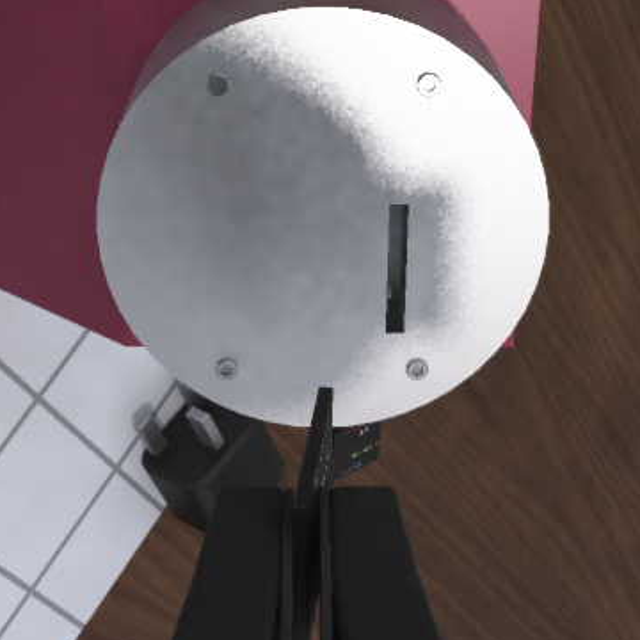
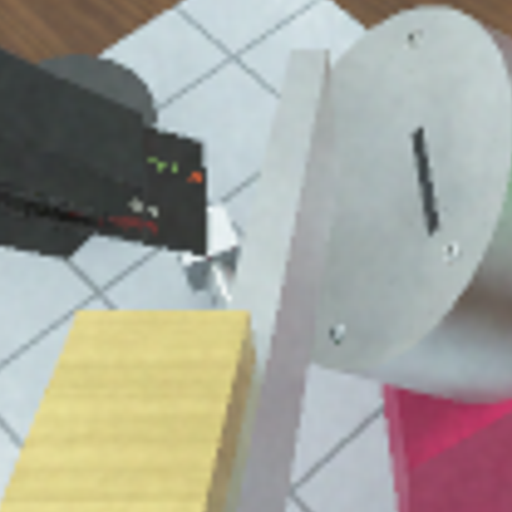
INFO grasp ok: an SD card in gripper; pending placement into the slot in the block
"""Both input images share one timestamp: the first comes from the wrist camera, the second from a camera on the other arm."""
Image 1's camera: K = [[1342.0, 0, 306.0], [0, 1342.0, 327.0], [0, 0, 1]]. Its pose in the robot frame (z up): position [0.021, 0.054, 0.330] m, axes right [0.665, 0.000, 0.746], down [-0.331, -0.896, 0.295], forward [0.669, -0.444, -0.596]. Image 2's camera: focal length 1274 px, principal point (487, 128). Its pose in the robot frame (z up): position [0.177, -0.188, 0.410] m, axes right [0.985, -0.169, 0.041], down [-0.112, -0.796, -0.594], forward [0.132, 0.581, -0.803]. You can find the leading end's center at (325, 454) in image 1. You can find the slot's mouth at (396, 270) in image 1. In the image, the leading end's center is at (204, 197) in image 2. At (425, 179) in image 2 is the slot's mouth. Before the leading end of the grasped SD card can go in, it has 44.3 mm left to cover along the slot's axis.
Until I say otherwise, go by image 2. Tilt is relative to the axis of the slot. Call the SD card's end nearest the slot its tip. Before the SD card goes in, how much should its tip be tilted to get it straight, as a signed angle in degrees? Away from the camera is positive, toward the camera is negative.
+5°
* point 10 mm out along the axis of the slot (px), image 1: (400, 293)
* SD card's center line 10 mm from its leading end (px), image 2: (153, 185)
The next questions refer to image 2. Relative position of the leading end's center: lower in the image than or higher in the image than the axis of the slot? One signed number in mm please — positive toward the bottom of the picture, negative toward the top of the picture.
+17.4
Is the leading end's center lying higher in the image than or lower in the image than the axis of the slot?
lower
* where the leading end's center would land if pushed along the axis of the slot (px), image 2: (389, 258)
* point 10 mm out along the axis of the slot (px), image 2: (387, 165)
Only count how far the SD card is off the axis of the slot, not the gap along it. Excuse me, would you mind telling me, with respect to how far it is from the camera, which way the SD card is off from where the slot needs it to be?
Too far from the camera
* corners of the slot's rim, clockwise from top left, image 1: (389, 204), (408, 204), (404, 332), (385, 332)
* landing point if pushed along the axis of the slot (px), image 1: (322, 327)
